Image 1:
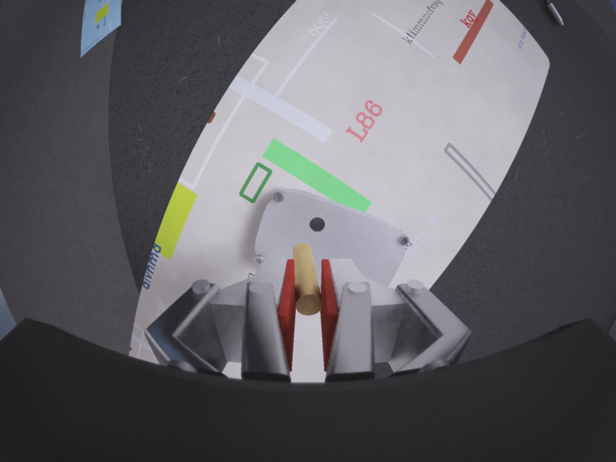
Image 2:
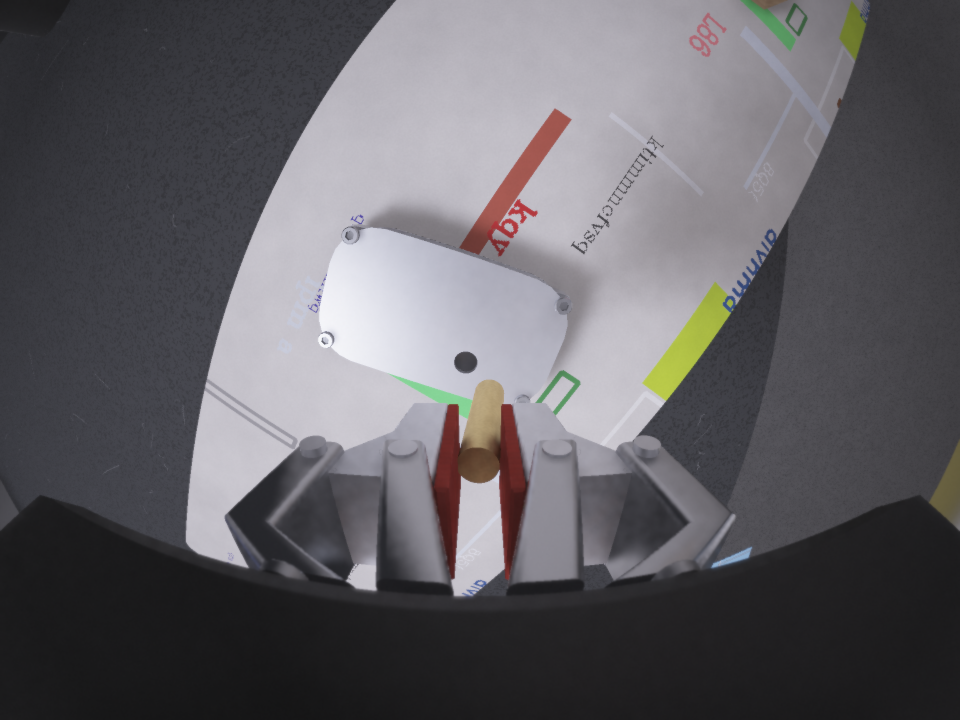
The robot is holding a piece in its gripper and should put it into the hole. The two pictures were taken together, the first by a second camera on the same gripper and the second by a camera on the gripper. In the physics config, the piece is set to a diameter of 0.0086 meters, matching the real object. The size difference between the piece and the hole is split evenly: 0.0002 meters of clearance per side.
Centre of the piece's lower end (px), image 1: x=301, y=251
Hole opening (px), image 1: x=317, y=224
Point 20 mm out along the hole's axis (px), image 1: x=318, y=235
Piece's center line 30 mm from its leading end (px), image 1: x=307, y=289
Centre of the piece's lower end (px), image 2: x=489, y=393
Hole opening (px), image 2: x=465, y=362
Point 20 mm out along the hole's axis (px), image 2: x=463, y=384
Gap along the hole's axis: 33 mm
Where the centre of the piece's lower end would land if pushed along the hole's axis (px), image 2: x=487, y=354
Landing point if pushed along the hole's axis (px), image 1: x=303, y=230
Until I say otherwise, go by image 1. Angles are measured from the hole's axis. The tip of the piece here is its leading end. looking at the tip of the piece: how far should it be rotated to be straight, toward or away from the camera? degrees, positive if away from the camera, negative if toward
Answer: +4°
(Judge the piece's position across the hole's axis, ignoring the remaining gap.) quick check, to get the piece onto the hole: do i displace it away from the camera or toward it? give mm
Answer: toward the camera, 3 mm
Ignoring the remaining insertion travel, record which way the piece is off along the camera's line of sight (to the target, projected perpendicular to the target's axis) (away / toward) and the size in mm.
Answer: Away, 3 mm
